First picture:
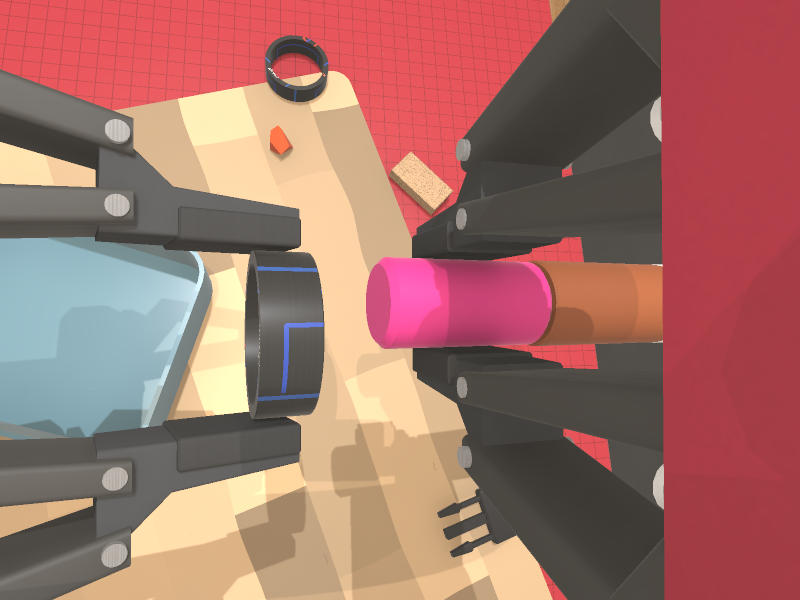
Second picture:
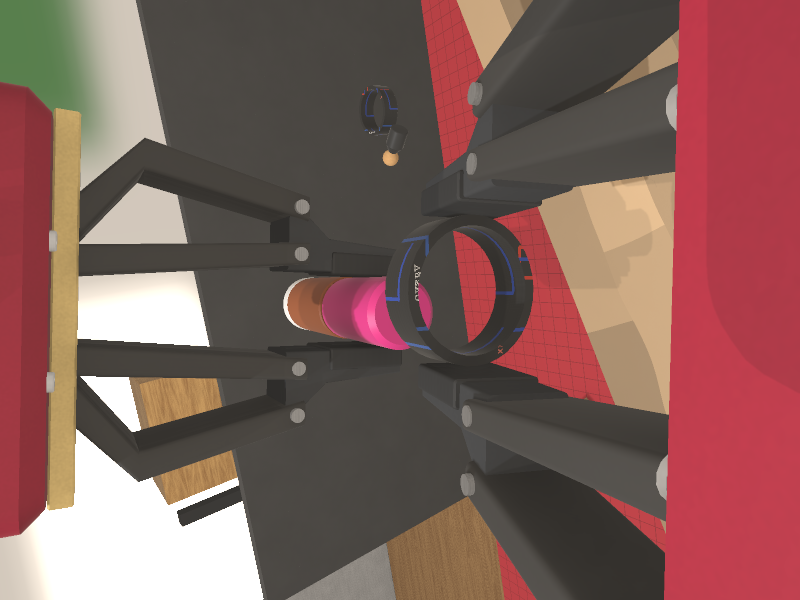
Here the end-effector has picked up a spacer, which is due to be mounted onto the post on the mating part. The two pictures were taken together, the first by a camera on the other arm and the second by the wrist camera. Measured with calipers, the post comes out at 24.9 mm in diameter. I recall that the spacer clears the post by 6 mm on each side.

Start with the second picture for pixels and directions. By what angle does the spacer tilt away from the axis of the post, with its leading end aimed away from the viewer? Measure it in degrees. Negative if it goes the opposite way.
0
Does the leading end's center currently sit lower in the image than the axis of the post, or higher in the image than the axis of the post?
higher
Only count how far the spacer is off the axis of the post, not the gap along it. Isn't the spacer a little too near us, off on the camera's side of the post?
No
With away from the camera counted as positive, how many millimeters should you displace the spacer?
-5 mm
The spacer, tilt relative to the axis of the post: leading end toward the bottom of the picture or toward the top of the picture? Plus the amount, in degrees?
0°
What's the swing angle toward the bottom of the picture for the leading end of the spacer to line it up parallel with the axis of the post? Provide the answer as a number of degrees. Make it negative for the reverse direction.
0
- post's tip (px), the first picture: x=377, y=303
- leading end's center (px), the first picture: x=306, y=332
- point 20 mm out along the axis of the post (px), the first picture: x=303, y=302
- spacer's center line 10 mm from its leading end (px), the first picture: x=268, y=333
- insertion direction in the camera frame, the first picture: [0.93, 0.00, 0.36]
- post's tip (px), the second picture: x=403, y=313
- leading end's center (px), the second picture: x=447, y=290
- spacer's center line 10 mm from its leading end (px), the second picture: x=466, y=290
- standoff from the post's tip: 18 mm
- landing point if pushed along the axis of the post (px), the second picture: x=418, y=289
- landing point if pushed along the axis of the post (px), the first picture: x=370, y=331
